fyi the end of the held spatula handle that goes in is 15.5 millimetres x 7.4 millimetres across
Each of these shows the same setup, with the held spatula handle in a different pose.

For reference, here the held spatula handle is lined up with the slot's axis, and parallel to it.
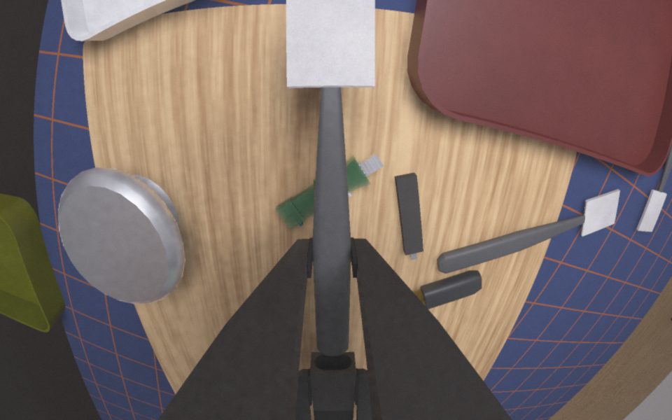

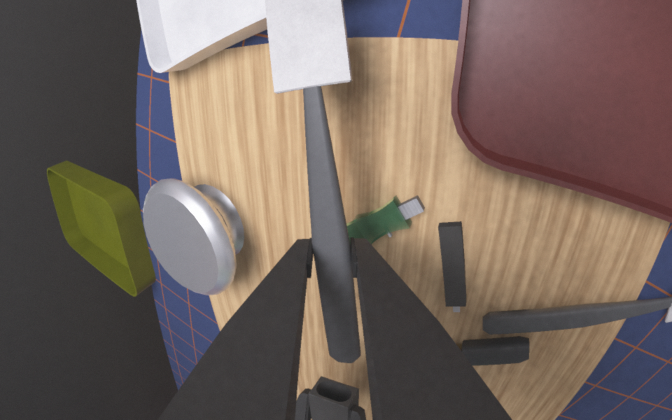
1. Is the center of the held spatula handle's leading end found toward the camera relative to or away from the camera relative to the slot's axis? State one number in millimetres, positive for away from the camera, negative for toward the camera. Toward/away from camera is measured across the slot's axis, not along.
-0.2
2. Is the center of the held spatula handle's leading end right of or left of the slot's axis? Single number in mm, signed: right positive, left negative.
6.4
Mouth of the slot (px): [333, 391]
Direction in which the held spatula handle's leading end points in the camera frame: [0.11, 0.96, 0.26]

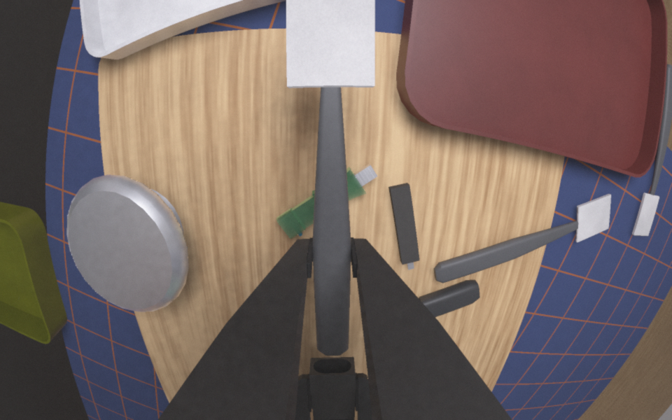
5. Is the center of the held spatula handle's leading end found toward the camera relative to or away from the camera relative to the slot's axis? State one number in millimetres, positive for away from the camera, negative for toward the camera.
0.2
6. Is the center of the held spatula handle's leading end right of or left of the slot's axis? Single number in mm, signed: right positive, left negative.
0.5
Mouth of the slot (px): [332, 365]
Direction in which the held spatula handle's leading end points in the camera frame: [0.00, 0.93, 0.37]

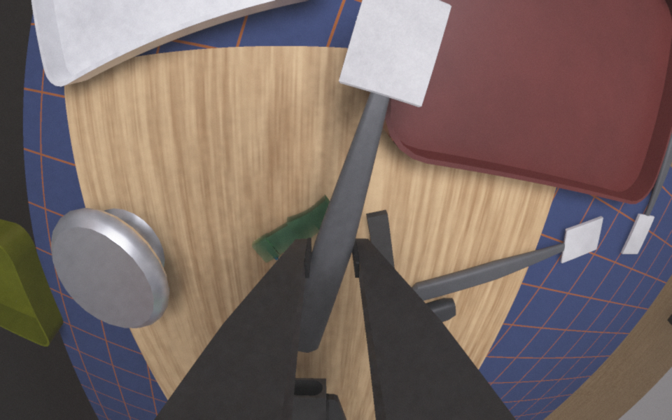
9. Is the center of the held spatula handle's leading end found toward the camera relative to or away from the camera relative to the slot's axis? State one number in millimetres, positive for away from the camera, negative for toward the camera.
1.8
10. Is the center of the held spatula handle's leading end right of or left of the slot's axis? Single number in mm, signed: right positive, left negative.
0.2
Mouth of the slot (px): [305, 387]
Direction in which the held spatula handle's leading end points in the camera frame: [-0.27, 0.89, 0.36]

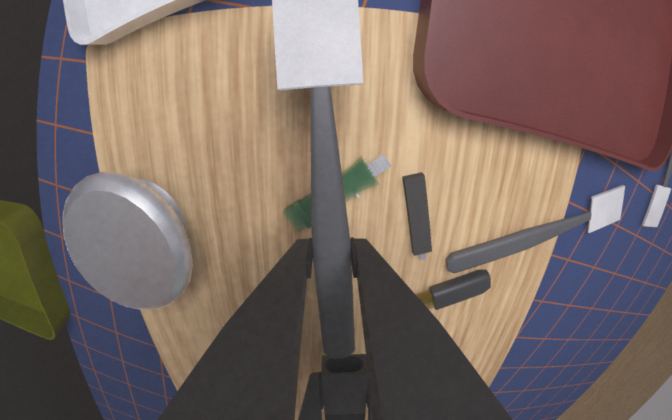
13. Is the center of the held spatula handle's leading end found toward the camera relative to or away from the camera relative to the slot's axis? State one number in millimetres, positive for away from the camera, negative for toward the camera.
-0.2
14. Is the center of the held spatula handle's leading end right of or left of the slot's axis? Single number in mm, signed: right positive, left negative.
-2.3
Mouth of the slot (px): [344, 364]
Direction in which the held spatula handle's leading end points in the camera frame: [0.06, 0.94, 0.33]

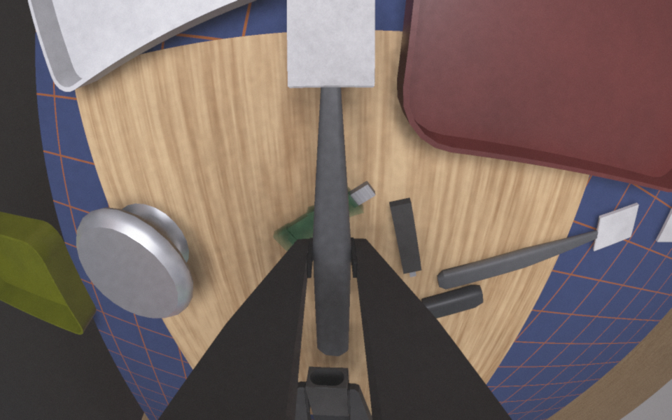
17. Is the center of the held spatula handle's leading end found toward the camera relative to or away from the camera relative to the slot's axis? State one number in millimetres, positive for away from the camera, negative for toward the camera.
-3.1
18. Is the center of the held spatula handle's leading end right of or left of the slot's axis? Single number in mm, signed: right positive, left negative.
4.8
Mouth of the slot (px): [327, 377]
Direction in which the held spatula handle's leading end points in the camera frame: [0.00, 0.93, 0.37]

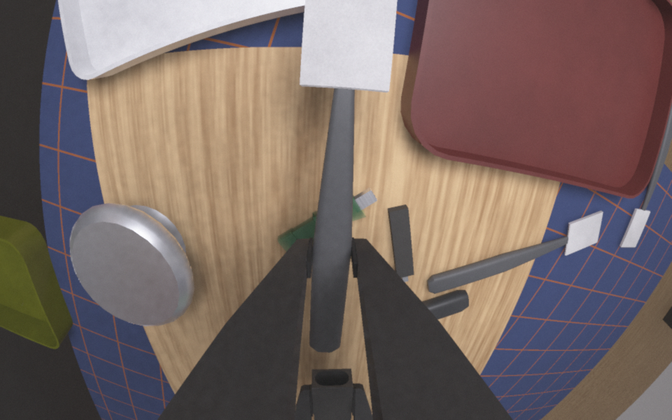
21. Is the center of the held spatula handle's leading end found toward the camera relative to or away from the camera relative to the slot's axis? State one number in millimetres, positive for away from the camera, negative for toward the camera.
-3.7
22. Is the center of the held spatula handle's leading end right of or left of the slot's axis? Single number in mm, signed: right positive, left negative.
-3.7
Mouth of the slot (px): [332, 378]
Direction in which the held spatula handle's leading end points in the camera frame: [-0.07, 0.91, 0.41]

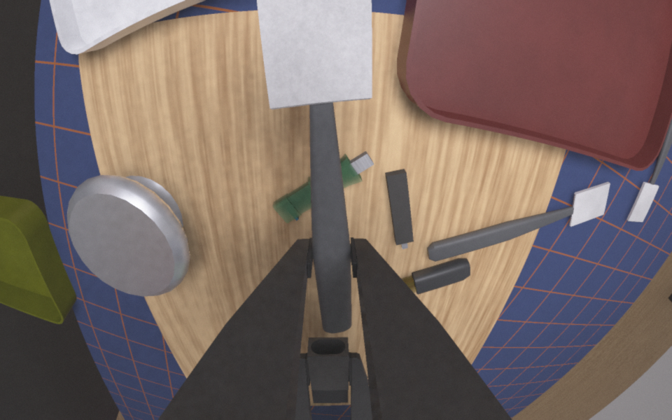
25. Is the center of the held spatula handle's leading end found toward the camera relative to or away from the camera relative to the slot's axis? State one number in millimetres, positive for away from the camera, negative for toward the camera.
1.2
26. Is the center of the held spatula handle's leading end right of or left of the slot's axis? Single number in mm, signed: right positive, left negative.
5.4
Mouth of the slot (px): [328, 346]
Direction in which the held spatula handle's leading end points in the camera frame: [0.04, 0.78, 0.62]
